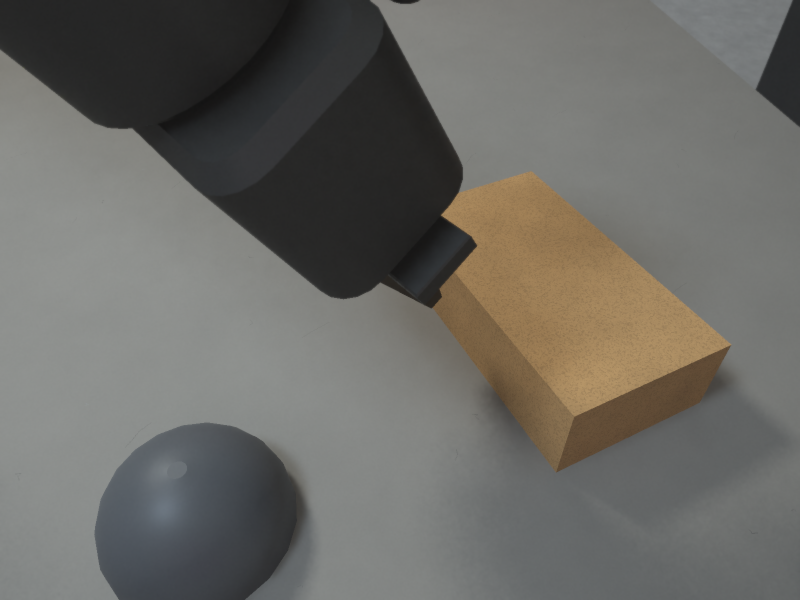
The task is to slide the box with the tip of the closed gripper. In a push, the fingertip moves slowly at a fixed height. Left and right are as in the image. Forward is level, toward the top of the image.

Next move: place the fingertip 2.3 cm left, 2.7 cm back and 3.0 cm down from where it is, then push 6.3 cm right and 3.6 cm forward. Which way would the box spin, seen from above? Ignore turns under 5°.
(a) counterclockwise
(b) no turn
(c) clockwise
b
